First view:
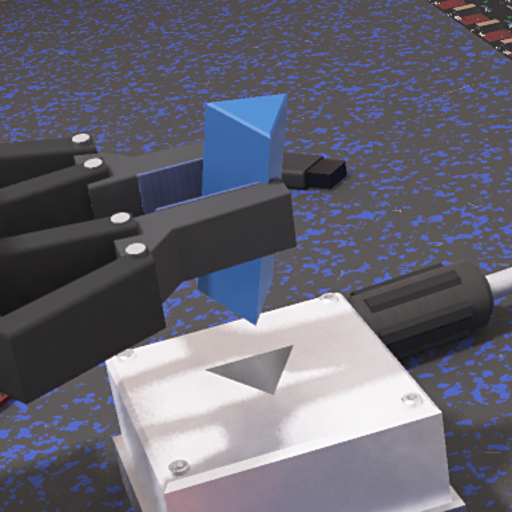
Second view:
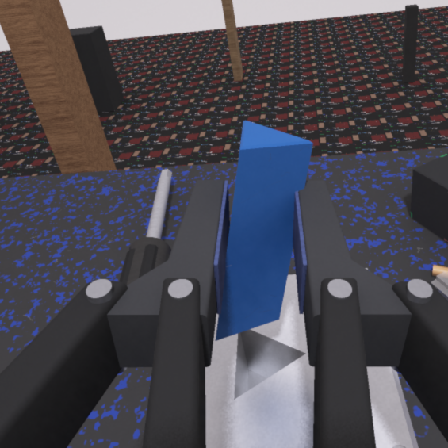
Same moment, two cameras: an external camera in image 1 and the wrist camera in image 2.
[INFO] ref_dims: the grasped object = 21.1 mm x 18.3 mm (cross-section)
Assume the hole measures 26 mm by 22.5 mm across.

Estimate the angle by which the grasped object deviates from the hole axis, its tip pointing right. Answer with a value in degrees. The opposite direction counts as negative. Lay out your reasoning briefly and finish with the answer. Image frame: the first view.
Tip at (242, 299)
50 mm back along its center line: (252, 140)
If it were straight, that would be at (211, 123)
The difference has a component of 37.7 px right
At about 4.05 px/mm, that's 37.7 / 4.05 = 9.3 mm
Its upper end leans asin(9.3 / 50) = 11° that way, so its tip points left
So: -11

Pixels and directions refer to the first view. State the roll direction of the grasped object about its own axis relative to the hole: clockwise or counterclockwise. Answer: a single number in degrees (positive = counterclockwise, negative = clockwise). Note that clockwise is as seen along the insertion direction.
0

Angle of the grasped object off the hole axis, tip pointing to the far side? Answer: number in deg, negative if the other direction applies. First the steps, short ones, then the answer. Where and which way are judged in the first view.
If it were straight, the grasped object would be seen about 63° from end-on
It's seen about 51° from end-on
Its upper end leans 63 - 51 = 12° to the near side, so its tip points to the far side
So: 12

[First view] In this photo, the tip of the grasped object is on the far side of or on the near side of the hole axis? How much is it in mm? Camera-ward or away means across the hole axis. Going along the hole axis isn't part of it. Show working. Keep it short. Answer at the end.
The first view: tip at (242, 299), hole at (257, 369)
The second view: tip at (238, 316), hole at (259, 357)
Let g be the gap along the axis, d the offset away from the first view's camera, and s the offset to the right in the first view
s ≈ -0.7 mm
In the first view it looks 19.0 mm out along the axis: 0.87 g + 0.5 d = 19.0
In the second view it looks -3.8 mm across the axis (right is positive): -0.92 d + 0.38 s = -3.8
Solving: g = 19.6 mm, d = 3.8 mm
So: 3.8 mm to the far side

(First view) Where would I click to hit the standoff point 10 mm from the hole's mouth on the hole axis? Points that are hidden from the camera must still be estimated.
(251, 337)

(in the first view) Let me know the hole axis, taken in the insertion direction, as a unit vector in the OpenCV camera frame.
[0.17, 0.88, 0.45]

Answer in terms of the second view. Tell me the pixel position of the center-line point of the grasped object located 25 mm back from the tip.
(249, 246)

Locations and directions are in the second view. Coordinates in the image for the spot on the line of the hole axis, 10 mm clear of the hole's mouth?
(255, 336)

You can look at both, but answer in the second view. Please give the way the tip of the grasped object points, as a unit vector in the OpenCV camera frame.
[-0.14, 0.92, 0.35]

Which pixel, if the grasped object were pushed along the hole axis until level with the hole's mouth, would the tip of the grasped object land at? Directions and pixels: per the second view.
(247, 357)

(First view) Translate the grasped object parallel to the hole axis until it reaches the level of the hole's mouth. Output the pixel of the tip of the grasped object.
(253, 363)
